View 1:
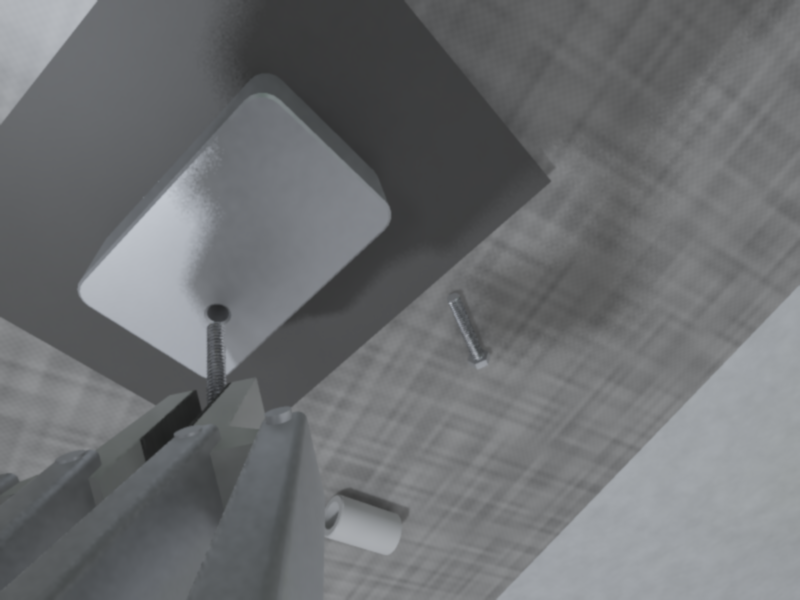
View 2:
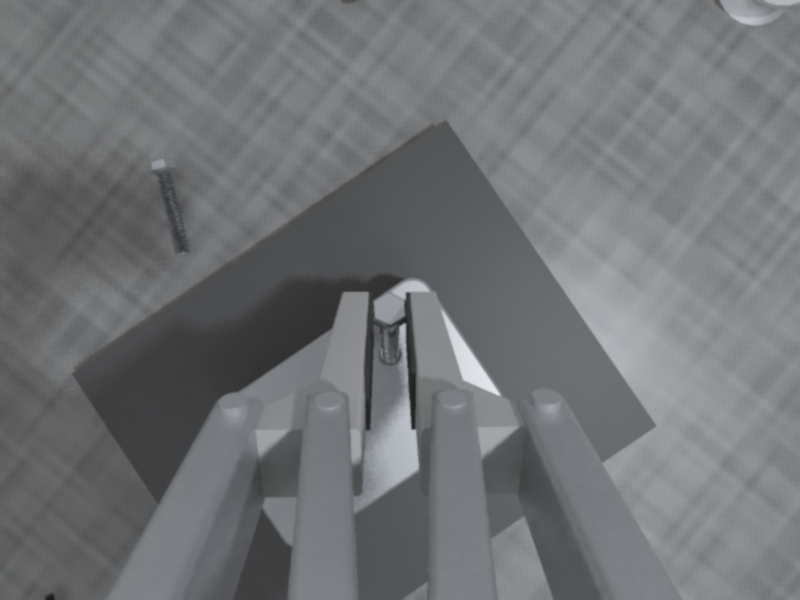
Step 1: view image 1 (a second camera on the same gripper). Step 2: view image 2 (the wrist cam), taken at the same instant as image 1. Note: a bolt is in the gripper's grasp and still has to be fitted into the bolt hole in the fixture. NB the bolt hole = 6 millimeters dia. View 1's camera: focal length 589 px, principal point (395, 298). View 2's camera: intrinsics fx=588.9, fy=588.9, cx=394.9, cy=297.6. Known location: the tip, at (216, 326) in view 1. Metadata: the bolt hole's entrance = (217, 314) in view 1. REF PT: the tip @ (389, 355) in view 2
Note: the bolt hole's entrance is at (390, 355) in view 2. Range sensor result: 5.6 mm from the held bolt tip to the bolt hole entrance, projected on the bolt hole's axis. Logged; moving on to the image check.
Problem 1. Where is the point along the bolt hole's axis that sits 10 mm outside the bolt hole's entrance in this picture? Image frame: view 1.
(213, 334)
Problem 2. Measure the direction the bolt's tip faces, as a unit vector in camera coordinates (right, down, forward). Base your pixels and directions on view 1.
[-0.18, -0.80, 0.57]
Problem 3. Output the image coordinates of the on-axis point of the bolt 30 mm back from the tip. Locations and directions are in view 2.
(389, 314)
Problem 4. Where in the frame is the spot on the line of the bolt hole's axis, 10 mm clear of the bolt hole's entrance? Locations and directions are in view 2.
(389, 358)
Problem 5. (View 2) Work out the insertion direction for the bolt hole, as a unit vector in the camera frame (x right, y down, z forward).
[0.01, 0.02, 1.00]
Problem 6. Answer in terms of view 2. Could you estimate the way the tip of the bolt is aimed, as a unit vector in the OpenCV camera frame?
[0.00, 0.41, 0.91]
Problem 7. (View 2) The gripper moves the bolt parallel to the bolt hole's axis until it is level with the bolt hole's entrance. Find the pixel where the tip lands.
(390, 354)
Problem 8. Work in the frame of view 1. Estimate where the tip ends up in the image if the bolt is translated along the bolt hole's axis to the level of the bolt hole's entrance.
(218, 315)
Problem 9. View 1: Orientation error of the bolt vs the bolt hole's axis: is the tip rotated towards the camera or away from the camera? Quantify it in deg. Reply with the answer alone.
towards, 21°
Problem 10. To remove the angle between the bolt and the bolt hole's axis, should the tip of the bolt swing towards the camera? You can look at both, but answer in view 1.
no
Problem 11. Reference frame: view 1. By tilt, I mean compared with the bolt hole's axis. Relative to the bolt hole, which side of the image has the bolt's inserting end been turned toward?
Left
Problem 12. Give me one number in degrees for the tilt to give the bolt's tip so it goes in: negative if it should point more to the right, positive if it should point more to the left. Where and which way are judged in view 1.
-9°
